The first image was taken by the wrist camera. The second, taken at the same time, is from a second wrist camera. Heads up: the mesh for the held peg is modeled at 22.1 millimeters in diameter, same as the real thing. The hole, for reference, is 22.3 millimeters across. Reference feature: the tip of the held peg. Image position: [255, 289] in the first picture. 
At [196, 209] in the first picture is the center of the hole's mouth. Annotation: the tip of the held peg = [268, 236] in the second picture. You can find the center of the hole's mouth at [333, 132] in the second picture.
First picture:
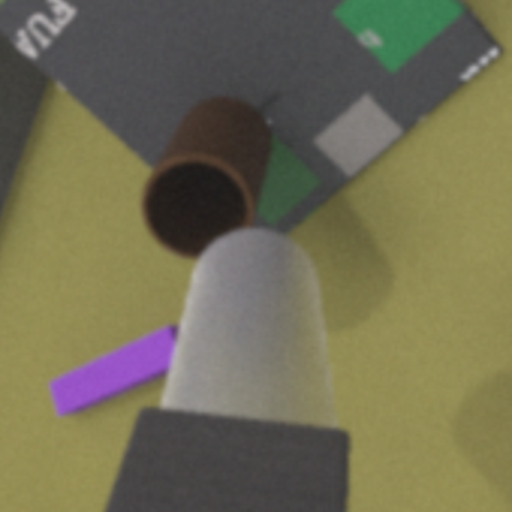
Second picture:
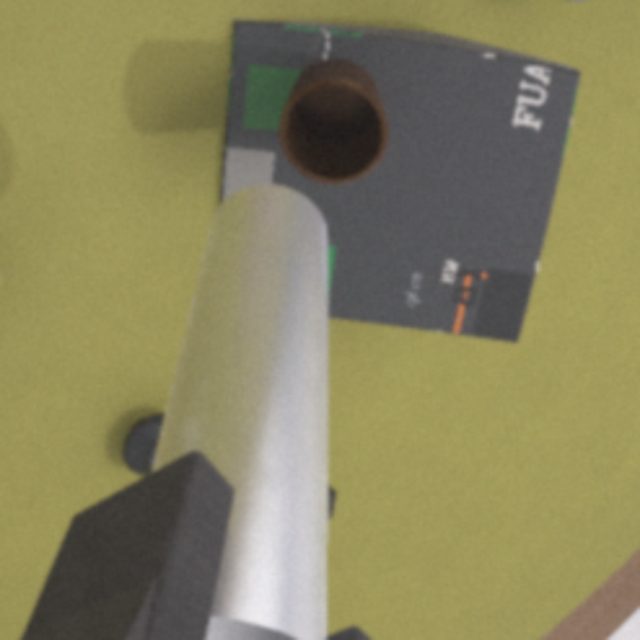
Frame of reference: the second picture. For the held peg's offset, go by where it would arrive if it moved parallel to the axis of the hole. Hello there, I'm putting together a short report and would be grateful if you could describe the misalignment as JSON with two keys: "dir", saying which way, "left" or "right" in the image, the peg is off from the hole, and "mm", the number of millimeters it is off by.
{"dir": "left", "mm": 11.5}
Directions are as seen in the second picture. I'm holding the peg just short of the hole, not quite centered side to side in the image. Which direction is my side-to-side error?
Leftward.
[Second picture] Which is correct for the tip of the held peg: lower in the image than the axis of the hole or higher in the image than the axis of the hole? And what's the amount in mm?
12.3 mm lower
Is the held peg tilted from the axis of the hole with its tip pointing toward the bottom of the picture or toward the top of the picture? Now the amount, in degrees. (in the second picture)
10° up
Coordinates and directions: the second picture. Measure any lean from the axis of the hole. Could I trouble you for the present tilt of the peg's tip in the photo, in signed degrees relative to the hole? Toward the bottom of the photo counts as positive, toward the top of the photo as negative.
-10°
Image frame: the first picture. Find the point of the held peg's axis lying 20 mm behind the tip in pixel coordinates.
[252, 333]
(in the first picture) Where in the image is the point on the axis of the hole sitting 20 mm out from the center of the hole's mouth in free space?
[180, 250]
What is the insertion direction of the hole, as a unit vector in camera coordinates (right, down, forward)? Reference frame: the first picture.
[0.09, -0.52, 0.85]
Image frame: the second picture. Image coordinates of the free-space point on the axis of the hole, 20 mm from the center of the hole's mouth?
[332, 153]
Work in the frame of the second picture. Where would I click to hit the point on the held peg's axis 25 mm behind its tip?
[259, 313]
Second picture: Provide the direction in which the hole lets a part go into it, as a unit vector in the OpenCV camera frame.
[0.09, -0.52, 0.85]
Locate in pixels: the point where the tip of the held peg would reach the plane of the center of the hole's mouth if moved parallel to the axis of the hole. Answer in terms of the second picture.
[282, 182]
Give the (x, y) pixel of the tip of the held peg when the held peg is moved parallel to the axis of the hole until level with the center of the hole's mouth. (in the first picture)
[274, 203]
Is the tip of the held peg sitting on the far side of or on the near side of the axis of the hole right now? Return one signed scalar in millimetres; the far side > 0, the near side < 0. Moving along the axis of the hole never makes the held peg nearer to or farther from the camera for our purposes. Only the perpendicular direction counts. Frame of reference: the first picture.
-6.9
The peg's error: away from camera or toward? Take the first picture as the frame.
Toward the camera.
